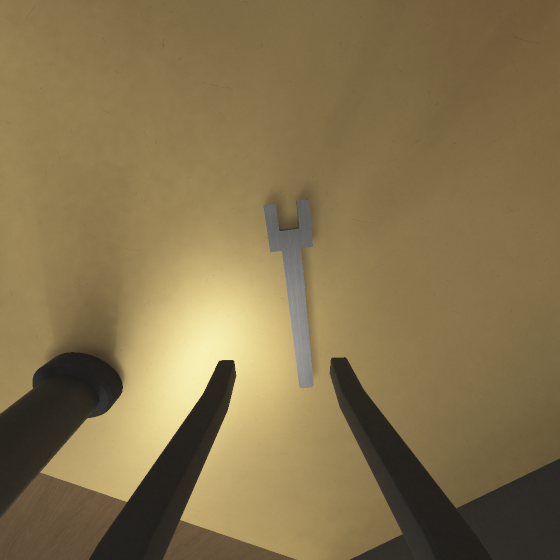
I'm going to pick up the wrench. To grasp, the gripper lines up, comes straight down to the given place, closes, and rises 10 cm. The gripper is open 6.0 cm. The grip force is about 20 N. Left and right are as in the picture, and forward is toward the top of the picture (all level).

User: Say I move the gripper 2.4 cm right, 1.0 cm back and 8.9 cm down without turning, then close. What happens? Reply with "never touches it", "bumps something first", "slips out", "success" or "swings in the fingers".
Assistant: success
